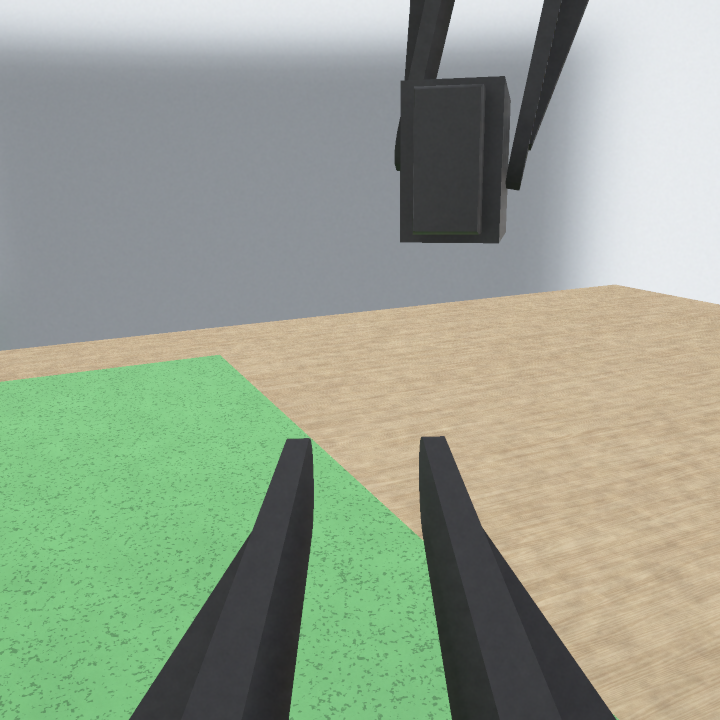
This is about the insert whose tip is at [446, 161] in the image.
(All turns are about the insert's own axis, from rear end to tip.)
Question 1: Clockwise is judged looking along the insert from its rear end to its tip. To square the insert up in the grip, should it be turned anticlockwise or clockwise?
anticlockwise

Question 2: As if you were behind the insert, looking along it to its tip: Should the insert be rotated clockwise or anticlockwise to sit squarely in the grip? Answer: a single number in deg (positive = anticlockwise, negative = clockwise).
10

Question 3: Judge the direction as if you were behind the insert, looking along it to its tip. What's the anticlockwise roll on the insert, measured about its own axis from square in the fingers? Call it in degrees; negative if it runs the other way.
-10

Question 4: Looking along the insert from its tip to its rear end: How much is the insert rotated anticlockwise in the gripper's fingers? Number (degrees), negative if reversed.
10

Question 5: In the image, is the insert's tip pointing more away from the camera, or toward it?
toward
